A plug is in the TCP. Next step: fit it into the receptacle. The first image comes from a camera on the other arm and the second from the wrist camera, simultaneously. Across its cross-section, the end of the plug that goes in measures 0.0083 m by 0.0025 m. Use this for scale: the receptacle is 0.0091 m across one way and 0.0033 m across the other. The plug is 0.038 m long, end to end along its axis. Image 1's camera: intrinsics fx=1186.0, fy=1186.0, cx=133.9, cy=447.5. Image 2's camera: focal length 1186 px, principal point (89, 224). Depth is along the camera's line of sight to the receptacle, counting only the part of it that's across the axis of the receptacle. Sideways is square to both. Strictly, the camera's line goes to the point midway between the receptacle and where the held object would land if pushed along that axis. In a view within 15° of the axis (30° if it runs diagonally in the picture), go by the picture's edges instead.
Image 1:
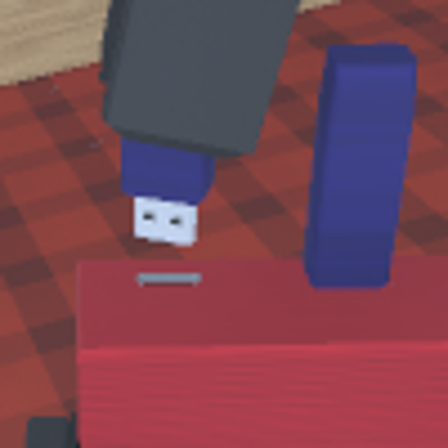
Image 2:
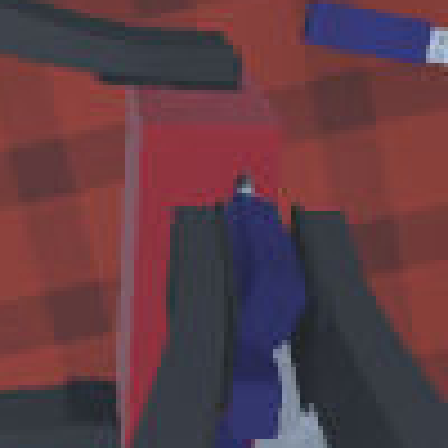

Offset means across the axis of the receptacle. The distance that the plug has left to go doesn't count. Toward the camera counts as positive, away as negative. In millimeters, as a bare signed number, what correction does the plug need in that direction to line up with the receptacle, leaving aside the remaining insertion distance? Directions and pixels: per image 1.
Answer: -2.0
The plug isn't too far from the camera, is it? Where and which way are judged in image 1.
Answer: No, it isn't.
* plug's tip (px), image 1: (163, 237)
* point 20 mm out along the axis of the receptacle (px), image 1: (172, 139)
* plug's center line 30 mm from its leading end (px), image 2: (263, 289)
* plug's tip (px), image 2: (237, 208)
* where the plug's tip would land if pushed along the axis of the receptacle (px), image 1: (162, 285)
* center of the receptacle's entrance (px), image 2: (242, 198)
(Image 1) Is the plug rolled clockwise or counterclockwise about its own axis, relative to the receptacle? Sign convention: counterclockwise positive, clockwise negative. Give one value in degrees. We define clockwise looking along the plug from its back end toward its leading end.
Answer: -19
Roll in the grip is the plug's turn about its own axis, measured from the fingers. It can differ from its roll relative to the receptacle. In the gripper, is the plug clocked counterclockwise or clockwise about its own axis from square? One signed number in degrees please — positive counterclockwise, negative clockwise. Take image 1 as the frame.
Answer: -19
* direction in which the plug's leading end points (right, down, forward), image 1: [-0.05, 0.80, 0.60]
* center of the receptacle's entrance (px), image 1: (168, 278)
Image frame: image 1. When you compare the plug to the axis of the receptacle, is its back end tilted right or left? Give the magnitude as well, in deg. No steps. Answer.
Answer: right, 2 degrees
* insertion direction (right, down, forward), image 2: [-0.01, -0.37, 0.93]
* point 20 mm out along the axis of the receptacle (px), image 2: (259, 242)
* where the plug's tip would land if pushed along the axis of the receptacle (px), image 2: (232, 193)
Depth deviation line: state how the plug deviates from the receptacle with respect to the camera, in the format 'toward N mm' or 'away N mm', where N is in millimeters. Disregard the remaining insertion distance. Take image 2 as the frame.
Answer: toward 1.6 mm
